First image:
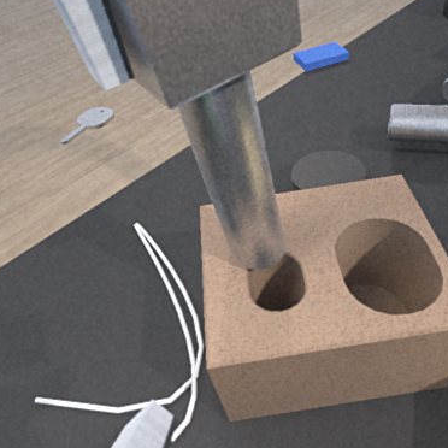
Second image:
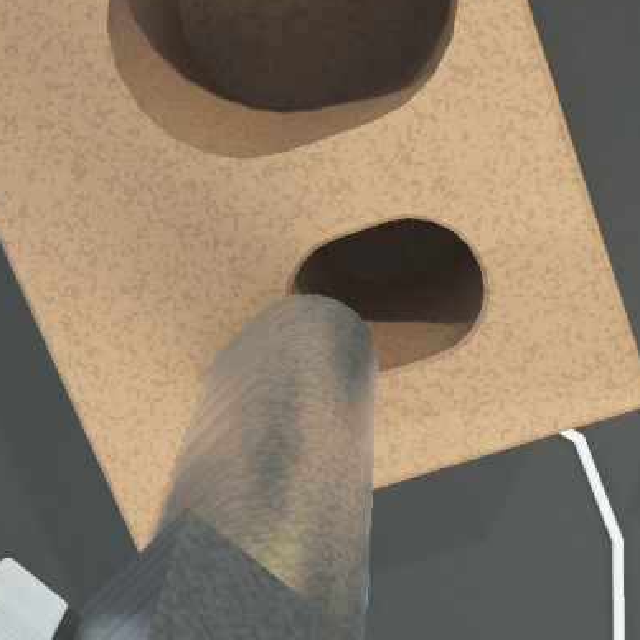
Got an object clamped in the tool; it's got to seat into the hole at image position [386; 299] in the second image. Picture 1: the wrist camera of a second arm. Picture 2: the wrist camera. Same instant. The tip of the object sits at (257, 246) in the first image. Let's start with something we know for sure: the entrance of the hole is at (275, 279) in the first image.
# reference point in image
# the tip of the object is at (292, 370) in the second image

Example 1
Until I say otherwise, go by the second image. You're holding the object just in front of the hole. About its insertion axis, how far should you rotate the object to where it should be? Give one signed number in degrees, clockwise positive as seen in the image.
+27°

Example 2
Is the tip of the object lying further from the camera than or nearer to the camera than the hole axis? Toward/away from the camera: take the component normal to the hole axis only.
further

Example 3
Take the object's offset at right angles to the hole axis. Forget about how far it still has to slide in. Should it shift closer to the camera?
Yes

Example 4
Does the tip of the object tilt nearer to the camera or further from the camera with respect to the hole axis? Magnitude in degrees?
nearer, 4°

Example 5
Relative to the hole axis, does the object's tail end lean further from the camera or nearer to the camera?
further
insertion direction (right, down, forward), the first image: [0.09, 0.64, 0.77]
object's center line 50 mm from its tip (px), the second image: (250, 588)

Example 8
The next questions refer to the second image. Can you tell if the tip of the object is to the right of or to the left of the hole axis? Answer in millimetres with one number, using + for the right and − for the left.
-10.7

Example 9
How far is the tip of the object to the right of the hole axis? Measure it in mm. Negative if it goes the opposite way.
-10.7

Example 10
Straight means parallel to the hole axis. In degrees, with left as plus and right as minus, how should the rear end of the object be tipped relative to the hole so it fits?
+3°

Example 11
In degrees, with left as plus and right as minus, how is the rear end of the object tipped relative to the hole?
-3°
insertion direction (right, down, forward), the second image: [0.03, -0.26, 0.97]
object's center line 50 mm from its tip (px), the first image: (226, 138)
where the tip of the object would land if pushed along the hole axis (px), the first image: (257, 250)
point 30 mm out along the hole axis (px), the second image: (376, 378)
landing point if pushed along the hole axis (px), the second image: (294, 364)

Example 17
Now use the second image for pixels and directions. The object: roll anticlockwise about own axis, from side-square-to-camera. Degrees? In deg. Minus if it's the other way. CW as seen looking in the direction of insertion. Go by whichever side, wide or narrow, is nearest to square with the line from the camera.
-32

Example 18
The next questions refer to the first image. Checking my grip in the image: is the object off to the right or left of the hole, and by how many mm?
Left, 5.5 mm

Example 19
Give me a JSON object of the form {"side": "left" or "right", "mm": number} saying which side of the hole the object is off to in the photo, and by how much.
{"side": "left", "mm": 5.5}
